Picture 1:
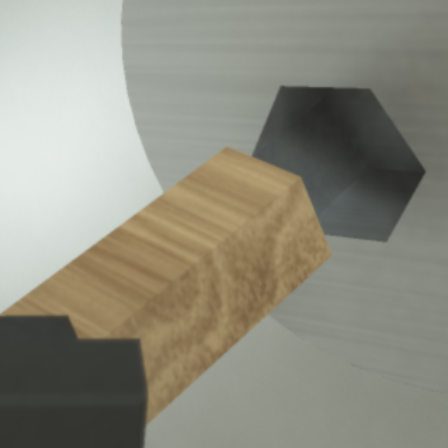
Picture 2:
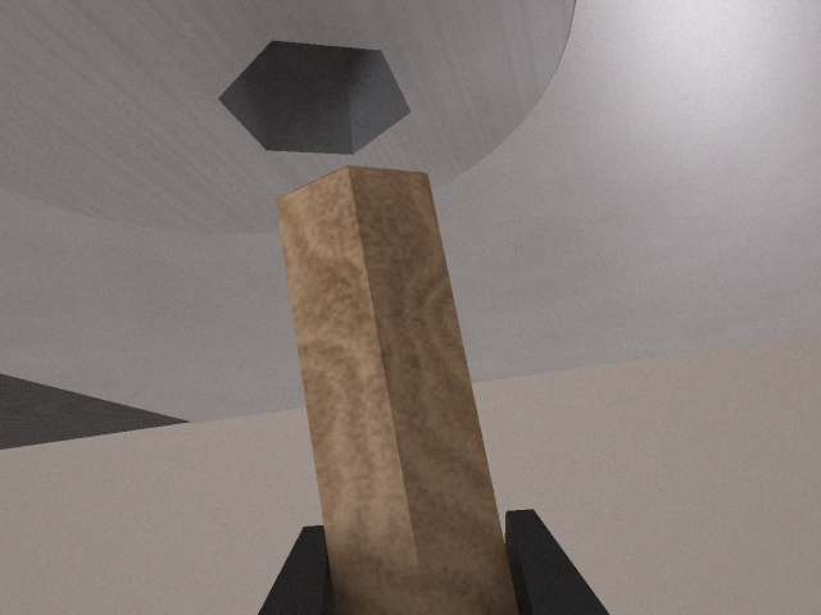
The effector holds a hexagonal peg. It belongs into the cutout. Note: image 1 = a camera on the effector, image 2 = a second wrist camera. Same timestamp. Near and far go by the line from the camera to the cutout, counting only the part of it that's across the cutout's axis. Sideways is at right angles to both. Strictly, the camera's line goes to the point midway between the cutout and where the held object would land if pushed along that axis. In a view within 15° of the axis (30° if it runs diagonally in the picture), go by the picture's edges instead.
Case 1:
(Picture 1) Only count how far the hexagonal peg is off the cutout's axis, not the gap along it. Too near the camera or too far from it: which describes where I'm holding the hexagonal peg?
Too far from it.
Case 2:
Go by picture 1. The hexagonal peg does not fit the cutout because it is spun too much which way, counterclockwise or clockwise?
clockwise
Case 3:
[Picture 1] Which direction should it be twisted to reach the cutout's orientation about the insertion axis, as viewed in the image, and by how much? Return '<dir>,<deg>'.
counterclockwise,16
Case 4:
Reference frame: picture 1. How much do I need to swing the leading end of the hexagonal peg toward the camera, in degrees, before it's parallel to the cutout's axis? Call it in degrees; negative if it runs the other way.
-7
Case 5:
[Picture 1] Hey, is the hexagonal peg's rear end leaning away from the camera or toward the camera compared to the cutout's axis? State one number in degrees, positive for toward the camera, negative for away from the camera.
-7
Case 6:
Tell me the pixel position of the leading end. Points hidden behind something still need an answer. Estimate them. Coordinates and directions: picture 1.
[261, 219]
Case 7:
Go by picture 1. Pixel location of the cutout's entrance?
[333, 164]
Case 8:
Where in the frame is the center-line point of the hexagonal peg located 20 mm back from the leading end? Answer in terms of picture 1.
[179, 287]
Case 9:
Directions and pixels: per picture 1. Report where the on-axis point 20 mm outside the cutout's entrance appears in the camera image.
[271, 220]
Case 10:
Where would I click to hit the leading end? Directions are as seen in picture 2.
[355, 201]
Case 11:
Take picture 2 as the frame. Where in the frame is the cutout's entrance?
[318, 105]
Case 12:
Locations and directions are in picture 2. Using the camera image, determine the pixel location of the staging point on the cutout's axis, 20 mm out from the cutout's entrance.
[325, 222]
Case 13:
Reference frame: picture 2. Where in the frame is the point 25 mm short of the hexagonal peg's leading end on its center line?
[383, 360]
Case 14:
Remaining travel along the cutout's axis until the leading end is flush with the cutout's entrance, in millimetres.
14.8 mm
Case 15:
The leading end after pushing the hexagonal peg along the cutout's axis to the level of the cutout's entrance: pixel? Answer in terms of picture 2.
[348, 119]
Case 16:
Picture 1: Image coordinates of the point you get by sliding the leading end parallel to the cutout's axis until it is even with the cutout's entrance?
[306, 179]
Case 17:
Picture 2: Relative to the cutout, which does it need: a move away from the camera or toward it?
toward
